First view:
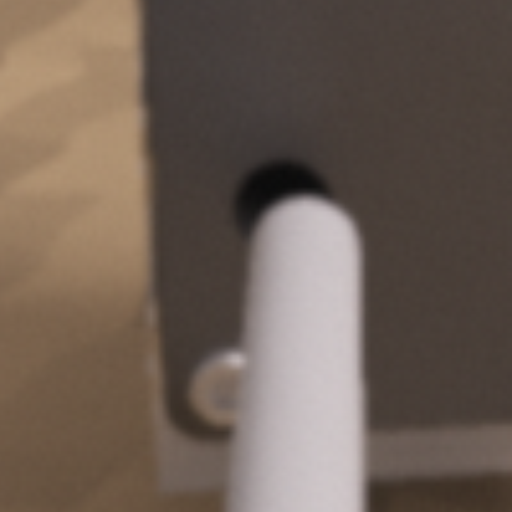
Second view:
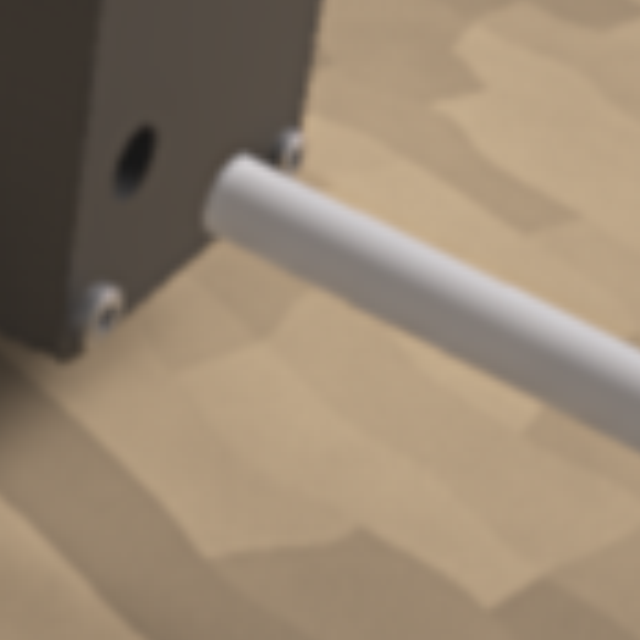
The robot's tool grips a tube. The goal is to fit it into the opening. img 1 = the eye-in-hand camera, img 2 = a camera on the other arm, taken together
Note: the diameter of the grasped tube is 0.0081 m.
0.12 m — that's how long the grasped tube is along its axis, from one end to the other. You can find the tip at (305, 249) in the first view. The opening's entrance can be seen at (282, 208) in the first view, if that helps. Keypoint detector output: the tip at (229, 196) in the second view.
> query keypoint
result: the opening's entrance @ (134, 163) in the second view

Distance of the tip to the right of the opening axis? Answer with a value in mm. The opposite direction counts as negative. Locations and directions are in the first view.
0.9
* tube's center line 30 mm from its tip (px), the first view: (298, 410)
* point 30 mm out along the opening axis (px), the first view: (315, 343)
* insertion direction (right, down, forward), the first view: [-0.10, -0.29, 0.95]
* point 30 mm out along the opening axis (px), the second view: (404, 273)
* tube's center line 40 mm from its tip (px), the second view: (585, 375)
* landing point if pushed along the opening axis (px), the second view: (139, 159)
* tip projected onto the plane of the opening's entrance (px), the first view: (294, 207)
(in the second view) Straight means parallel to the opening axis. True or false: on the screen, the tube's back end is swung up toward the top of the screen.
False
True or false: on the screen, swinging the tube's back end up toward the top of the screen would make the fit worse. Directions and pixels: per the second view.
False
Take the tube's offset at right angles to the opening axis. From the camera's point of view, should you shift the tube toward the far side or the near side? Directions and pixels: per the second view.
The near side
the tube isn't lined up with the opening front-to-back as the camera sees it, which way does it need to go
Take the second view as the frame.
forward, toward the camera
